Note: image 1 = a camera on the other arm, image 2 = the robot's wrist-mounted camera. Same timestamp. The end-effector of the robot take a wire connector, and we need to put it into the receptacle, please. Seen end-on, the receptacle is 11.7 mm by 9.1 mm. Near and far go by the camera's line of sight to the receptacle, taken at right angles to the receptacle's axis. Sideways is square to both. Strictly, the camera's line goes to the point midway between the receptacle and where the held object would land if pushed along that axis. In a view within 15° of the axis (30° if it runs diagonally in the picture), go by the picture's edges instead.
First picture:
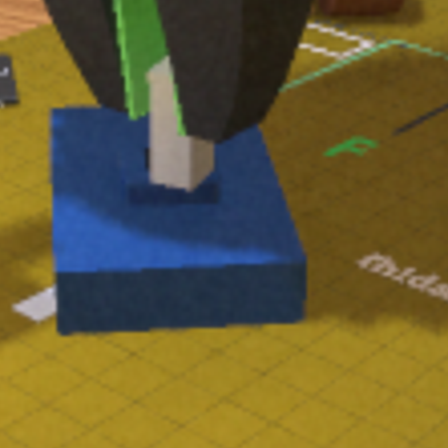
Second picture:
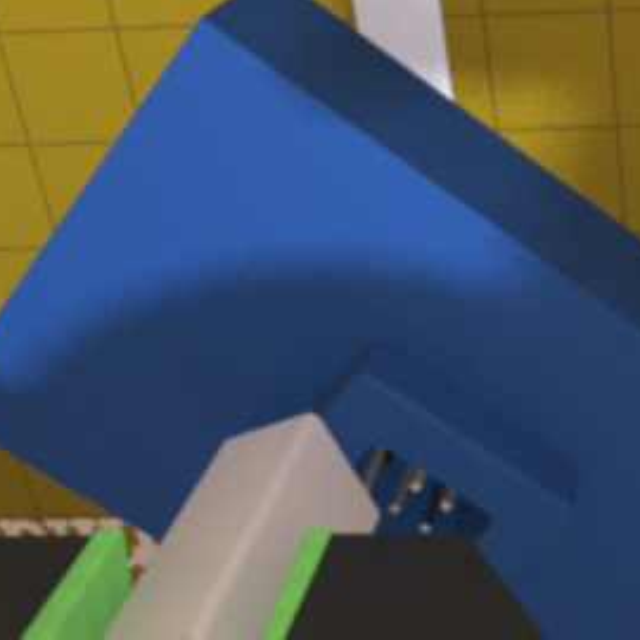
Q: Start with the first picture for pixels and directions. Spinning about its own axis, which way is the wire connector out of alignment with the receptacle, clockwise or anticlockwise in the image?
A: It's out clockwise.

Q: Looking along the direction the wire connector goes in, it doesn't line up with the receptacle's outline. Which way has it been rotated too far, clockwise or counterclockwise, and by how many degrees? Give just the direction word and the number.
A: clockwise 28.6

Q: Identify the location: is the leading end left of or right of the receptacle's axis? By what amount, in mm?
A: right, 3 mm

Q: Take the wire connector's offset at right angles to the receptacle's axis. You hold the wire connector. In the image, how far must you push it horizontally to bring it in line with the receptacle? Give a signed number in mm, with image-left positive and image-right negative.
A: +3 mm

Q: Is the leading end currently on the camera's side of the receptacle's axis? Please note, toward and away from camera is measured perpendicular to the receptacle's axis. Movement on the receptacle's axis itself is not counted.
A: yes

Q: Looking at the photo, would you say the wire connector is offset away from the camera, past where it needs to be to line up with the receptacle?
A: No

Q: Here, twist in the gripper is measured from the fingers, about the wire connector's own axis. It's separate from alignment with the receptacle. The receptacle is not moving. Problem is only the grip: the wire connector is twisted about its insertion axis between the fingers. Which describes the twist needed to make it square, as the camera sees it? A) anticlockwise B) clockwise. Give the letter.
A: B

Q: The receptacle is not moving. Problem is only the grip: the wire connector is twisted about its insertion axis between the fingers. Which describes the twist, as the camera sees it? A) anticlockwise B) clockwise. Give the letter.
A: A

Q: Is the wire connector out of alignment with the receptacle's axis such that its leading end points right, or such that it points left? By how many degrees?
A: left, 0.2°

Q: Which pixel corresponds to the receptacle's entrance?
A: (168, 159)

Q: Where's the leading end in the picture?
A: (183, 175)

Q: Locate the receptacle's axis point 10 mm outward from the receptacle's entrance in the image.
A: (168, 112)

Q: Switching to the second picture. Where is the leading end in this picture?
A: (303, 478)

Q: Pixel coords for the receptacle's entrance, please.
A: (404, 515)

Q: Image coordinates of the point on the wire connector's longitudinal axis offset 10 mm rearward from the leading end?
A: (251, 581)

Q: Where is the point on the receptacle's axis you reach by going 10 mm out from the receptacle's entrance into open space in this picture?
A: (366, 621)

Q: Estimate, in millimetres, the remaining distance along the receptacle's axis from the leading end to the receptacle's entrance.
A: 0 mm

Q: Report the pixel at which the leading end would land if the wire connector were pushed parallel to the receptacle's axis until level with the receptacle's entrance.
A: (304, 476)

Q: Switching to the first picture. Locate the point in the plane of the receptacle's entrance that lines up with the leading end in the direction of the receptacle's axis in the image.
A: (183, 176)

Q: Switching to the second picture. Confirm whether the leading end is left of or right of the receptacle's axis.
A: left

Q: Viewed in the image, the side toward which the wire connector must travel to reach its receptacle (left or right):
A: Right
